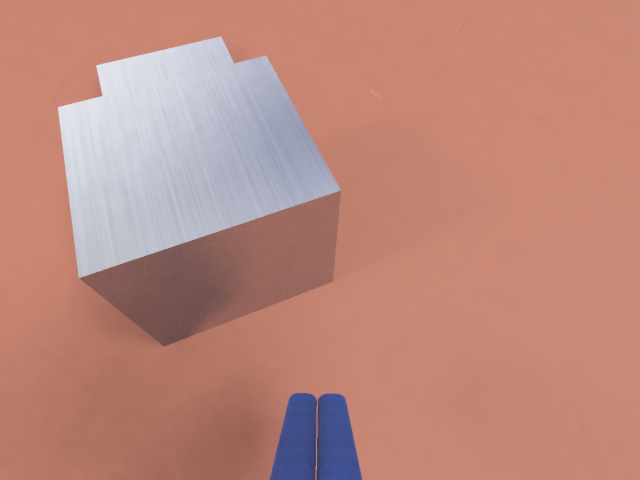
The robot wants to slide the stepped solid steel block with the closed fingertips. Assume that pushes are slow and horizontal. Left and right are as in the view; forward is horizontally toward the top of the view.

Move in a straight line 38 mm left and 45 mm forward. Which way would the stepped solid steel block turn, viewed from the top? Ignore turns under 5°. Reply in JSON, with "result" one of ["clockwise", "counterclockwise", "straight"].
{"result": "clockwise"}

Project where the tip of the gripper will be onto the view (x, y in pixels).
(167, 225)

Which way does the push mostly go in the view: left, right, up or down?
up

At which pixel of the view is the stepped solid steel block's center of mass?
(204, 180)

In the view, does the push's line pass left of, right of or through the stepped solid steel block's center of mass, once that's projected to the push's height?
Left of it
